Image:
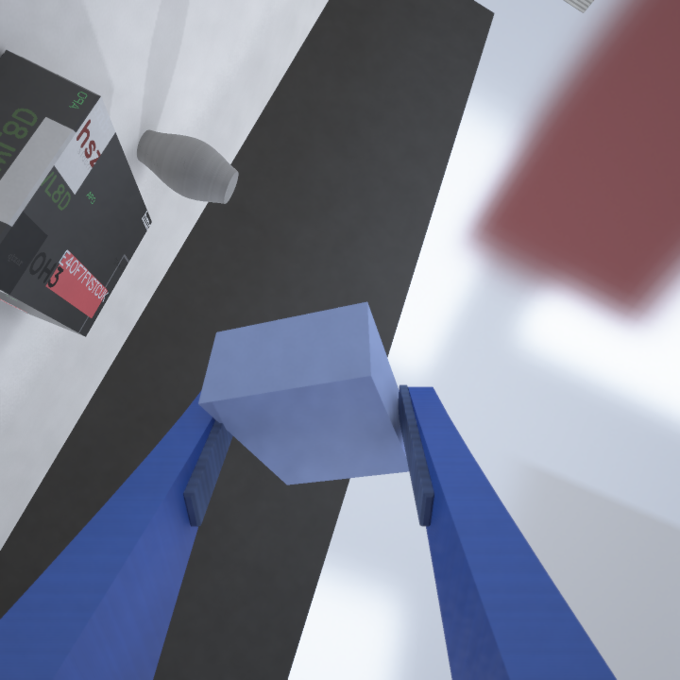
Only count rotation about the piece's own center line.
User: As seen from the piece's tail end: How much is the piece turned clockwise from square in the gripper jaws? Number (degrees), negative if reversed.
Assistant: -16
